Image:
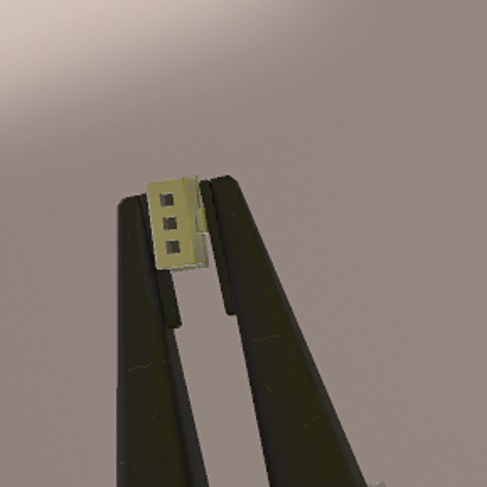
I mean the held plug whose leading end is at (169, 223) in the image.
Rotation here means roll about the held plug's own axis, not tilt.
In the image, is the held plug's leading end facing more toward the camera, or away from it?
toward
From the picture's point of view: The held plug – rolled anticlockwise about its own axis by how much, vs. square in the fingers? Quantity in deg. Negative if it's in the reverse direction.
-5
